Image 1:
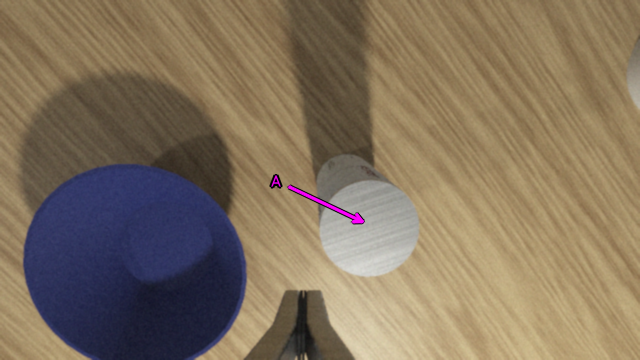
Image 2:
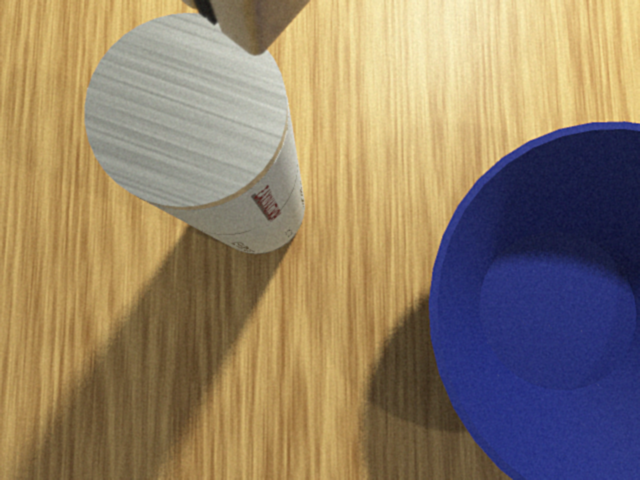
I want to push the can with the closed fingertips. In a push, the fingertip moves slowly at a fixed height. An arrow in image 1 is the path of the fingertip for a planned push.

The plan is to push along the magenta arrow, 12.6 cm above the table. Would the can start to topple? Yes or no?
Yes

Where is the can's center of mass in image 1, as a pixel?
(354, 200)
